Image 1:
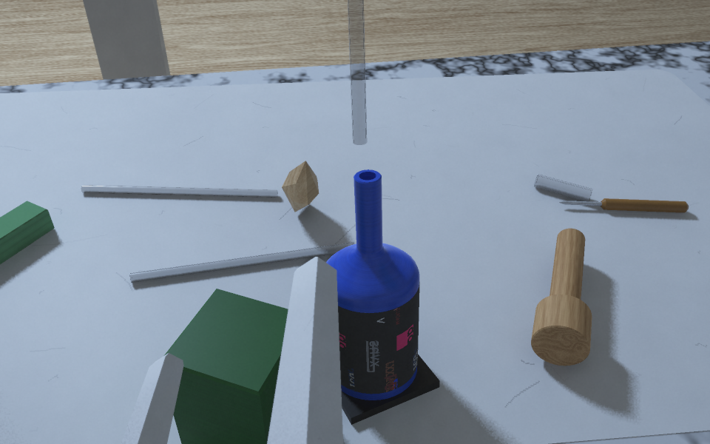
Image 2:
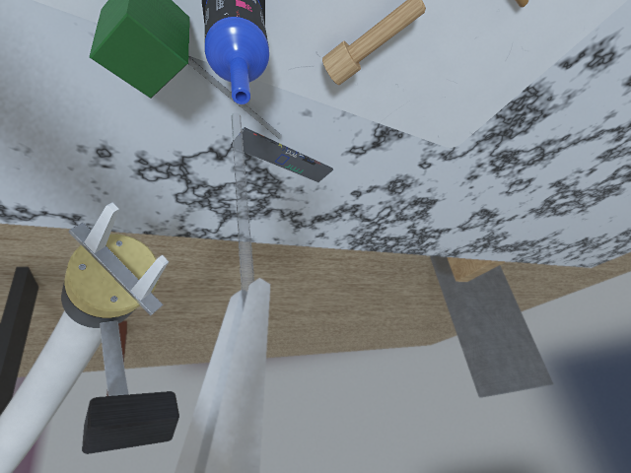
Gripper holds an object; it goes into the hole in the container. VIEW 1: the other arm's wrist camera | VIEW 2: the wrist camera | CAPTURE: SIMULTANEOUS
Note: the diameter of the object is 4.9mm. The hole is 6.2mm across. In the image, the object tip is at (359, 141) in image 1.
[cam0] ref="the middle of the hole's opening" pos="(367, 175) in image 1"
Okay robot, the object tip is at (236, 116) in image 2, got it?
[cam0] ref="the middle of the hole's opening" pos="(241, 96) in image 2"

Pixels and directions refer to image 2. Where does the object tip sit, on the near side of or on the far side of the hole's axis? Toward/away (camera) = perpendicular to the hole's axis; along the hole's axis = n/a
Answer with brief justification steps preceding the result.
Image 2: tip at (236, 116), hole at (241, 96)
Image 1: tip at (359, 141), hole at (367, 175)
Let g be the gap along the axis, d the offset away from image 2's camera, and s the offset to the right in image 2
s ≈ -3.4 mm
In image 2 it looks 9.6 mm out along the axis: 0.55 g + 0.84 d + 0.01 s = 9.6
In image 1 it looks 11.5 mm out along the axis: 0.87 g - 0.44 d + 0.22 s = 11.5
Solving: g = 14.9 mm, d = 1.7 mm
Answer: far side
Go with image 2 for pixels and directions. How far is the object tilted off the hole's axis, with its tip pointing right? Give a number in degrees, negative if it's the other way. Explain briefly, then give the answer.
Tip at (236, 116)
50 mm back along its center line: (241, 187)
If it were straight, that would be at (240, 187)
The difference has a component of 0.6 px right
At about 2.33 px/mm, that's 0.6 / 2.33 = 0.3 mm
Its rear end leans asin(0.3 / 50) = 0° that way
Answer: 0
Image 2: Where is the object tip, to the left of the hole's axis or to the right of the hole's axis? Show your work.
Tip at (236, 116), hole at (241, 96)
Gap along the axis ≈ 15.0 mm
Pushed straight in, it lands at (234, 99)
Its miss has a component of 6.5 px left
Scale that way ≈ 1.89 px/mm
Offset = 6.5 / 1.89 = 3.4 mm
Answer: left
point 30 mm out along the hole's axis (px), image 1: (365, 96)
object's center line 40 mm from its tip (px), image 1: (356, 23)
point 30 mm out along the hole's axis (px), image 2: (244, 132)
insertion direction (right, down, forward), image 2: [-0.17, -0.82, 0.55]
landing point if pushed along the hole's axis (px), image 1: (361, 180)
